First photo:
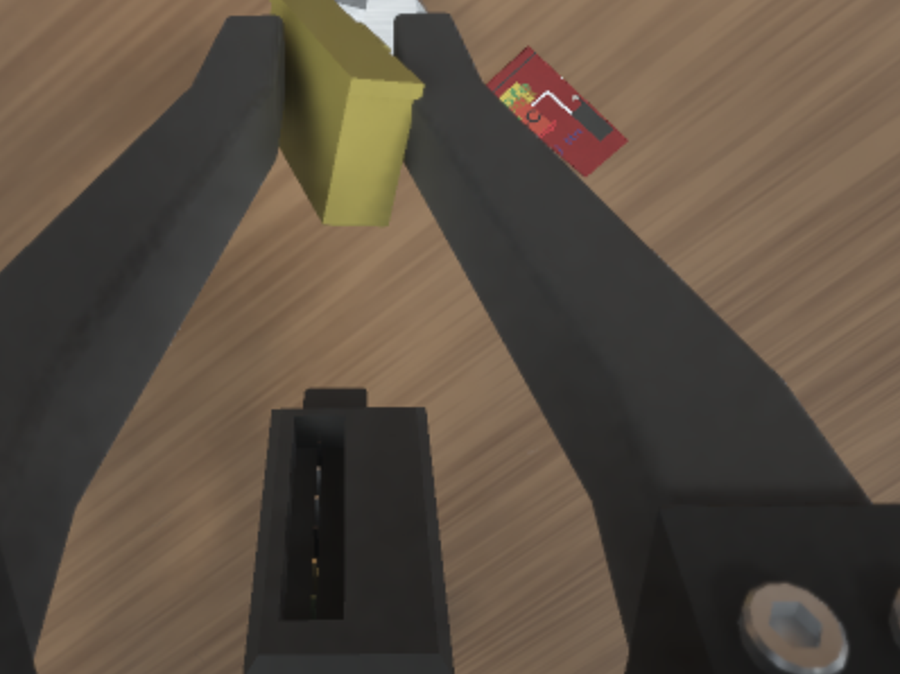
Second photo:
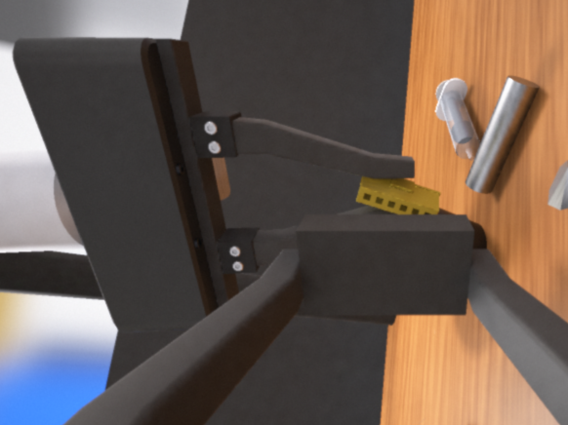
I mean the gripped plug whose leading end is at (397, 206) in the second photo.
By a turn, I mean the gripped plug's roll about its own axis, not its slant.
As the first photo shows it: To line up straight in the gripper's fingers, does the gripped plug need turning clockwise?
yes
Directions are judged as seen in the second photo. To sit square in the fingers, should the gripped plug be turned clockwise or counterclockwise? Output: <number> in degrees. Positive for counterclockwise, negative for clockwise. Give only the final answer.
+18
